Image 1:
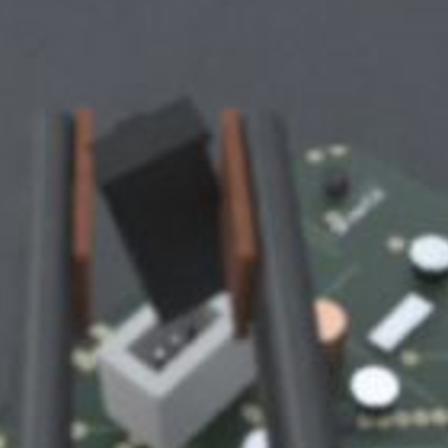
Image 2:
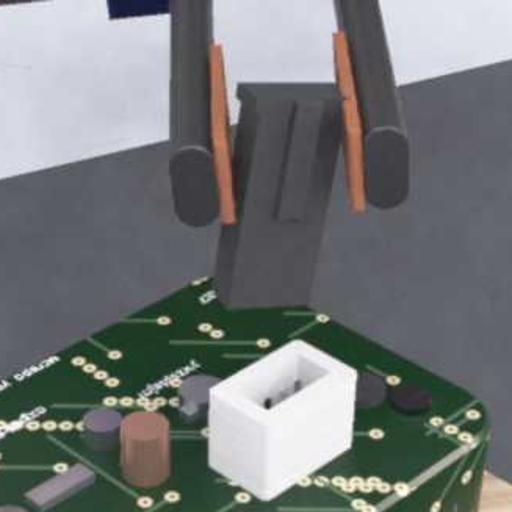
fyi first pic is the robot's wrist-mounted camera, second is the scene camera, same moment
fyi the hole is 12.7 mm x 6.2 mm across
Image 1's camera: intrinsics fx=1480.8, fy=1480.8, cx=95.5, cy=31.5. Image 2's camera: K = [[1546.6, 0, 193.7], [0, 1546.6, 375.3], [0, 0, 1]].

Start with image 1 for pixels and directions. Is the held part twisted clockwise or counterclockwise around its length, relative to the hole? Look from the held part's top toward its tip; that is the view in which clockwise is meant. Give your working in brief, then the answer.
Across its tip, its midline runs from (152, 312) to (239, 266)
Matched to the hole, that would run from (163, 324) to (227, 255)
So it's rolled about 22° clockwise
Answer: clockwise
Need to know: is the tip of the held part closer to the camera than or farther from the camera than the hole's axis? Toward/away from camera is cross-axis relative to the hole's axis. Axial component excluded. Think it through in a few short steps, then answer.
Image 1: tip at (196, 289), hole at (174, 331)
Image 2: tip at (259, 299), hole at (283, 381)
Let g be the gap along the axis, d the offset away from image 1's camera, and s the offset to the right in image 1
s ≈ 3.3 mm
In image 1 it looks 4.7 mm out along the axis: 0.64 g + 0.77 d - 0.01 s = 4.7
In image 2 it looks 10.8 mm out along the axis: 0.81 g - 0.58 d - 0.06 s = 10.8
Solving: g = 11.3 mm, d = -3.2 mm
Answer: closer
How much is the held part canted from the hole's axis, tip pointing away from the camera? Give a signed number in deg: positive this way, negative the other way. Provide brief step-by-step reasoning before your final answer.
If it were straight, the held part would be seen about 41° from end-on
It's seen about 35° from end-on
Its top leans 41 - 35 = 6° closer to the camera, so its tip points farther from the camera
Answer: 6
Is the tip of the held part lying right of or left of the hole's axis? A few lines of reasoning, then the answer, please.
Tip at (196, 289), hole at (174, 331)
Gap along the axis ≈ 11.3 mm
Pushed straight in, it lands at (202, 348)
Its miss has a component of 25.9 px right
Scale that way ≈ 7.88 px/mm
Offset = 25.9 / 7.88 = 3.3 mm
Answer: right
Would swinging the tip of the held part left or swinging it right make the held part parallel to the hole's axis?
left
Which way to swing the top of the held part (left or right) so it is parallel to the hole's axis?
right
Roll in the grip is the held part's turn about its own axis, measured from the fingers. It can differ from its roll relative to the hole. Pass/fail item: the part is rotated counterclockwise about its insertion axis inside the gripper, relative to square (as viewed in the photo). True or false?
True
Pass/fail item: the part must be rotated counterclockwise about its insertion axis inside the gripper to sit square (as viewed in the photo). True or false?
False
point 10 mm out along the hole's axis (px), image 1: (167, 279)
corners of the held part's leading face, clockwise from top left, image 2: (210, 292), (291, 287), (308, 306), (227, 311)
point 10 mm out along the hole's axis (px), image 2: (286, 319)
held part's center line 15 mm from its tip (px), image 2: (278, 194)
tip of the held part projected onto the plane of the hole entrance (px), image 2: (257, 368)
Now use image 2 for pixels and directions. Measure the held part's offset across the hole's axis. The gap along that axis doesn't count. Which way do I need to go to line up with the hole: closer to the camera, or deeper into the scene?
Closer to the camera.
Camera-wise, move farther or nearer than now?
Nearer
